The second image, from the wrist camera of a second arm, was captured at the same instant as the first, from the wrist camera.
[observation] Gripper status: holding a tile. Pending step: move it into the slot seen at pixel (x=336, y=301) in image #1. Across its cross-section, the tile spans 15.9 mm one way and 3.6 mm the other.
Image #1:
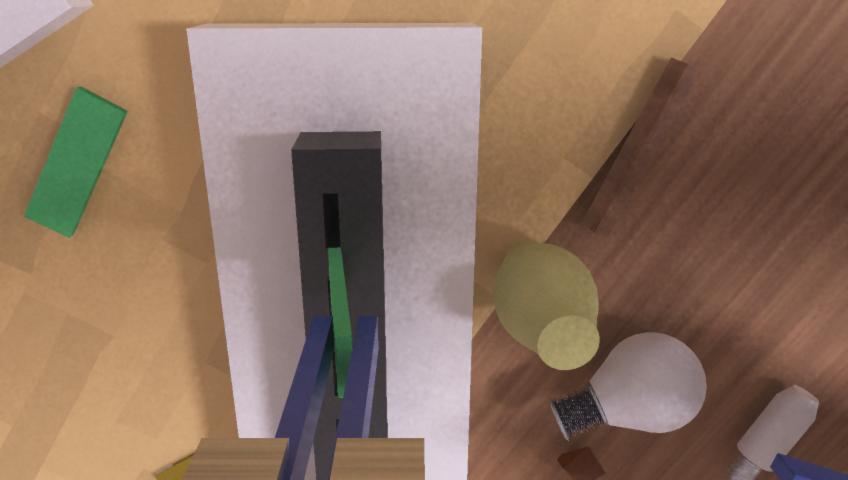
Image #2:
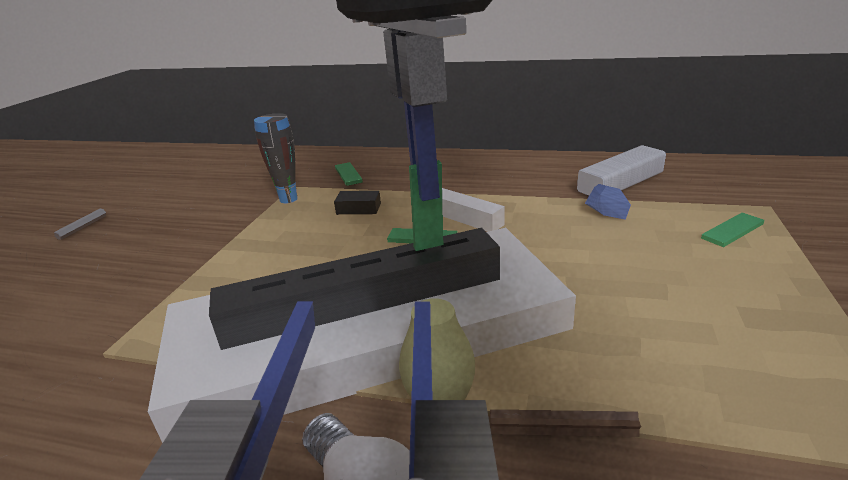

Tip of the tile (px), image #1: (335, 272)
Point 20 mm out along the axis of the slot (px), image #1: (331, 335)
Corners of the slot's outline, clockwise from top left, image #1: (327, 276), (342, 275), (344, 325), (330, 325)
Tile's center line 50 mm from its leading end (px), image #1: (344, 367)
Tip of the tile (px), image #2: (428, 246)
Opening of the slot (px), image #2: (411, 252)
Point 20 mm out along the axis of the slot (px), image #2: (407, 220)
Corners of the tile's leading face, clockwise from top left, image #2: (413, 247), (441, 241), (443, 245), (415, 251)
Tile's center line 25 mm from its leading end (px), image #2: (427, 207)
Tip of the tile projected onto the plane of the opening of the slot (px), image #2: (428, 249)
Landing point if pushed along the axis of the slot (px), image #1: (336, 270)
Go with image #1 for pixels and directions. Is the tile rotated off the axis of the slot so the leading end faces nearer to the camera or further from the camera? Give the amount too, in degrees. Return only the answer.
Further, 1.2 deg
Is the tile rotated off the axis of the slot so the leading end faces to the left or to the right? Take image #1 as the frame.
Left
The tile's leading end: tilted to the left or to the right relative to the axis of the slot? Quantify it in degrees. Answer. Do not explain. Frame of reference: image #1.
Left, 5.9 deg
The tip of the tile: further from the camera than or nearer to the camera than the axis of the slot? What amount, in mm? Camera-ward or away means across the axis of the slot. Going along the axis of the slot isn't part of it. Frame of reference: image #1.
Nearer, 10.0 mm
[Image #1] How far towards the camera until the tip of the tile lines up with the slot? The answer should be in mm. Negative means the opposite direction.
-10.0
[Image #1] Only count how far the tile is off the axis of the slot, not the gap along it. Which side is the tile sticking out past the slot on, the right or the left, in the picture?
left
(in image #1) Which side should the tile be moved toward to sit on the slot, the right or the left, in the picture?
right
